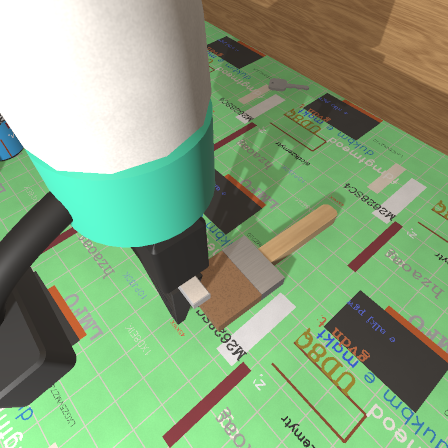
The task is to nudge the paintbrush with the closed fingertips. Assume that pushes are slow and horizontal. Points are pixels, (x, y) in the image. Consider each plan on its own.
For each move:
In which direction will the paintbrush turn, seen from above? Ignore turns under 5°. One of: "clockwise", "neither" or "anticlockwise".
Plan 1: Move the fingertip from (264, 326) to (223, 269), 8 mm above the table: clockwise
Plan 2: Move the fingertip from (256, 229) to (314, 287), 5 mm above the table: clockwise
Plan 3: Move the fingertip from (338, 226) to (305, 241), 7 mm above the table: neither
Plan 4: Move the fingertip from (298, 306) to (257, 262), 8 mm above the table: neither
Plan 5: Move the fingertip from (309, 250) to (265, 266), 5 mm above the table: neither
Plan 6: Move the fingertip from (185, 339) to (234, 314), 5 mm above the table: anticlockwise
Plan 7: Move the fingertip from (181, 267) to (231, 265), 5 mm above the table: anticlockwise
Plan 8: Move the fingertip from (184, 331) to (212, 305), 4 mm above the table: neither
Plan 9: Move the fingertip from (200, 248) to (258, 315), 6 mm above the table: anticlockwise
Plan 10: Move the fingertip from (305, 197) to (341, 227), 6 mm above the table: clockwise
